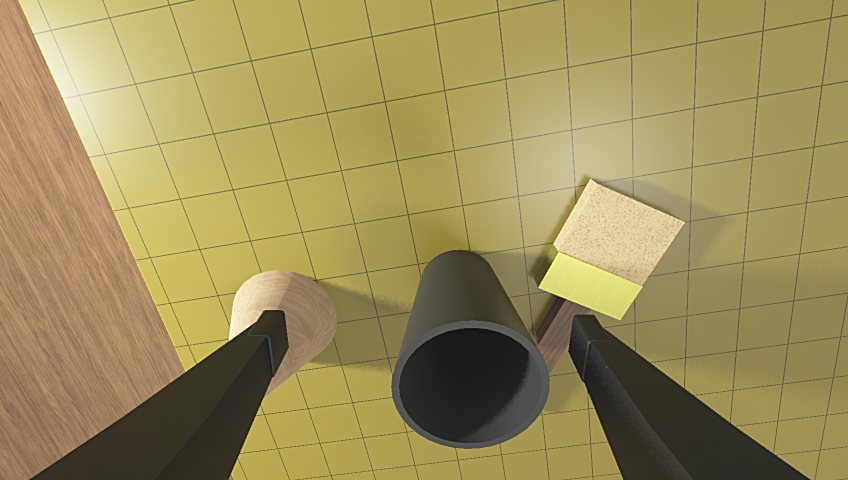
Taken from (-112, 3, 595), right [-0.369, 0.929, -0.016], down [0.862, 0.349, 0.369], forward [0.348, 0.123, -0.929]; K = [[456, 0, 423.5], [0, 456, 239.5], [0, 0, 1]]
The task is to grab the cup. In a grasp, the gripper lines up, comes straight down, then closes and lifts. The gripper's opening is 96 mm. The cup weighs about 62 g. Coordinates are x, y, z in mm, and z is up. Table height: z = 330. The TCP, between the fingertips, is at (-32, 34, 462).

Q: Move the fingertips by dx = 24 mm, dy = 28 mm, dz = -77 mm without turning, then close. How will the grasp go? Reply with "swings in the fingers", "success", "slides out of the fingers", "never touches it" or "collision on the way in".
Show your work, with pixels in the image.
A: Open fingertips: (370, 301) and (554, 304)
Their height above the table: 55 mm
Way in: clear.
The fingers overlap it by 46 mm from their tips.
Width at the pads: 64 mm
Once gripped, the pads press on it about 10° from head-on.
Weight: about 62 g
Center of mass: (462, 325), 18 mm horizontally from the middle of where it's gripped
The pads can hold that.
Answer: success

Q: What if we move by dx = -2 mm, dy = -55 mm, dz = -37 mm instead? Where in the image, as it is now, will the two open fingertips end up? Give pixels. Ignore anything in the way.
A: (181, 230) and (421, 233)

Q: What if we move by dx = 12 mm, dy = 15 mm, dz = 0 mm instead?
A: (320, 369) and (593, 374)

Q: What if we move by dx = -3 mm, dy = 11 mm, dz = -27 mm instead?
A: (336, 293) and (579, 297)

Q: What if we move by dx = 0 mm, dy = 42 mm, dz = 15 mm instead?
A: (398, 396) and (699, 401)

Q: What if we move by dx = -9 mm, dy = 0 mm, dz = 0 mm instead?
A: (294, 307) and (583, 311)

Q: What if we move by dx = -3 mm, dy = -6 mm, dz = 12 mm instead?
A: (259, 335) and (568, 339)
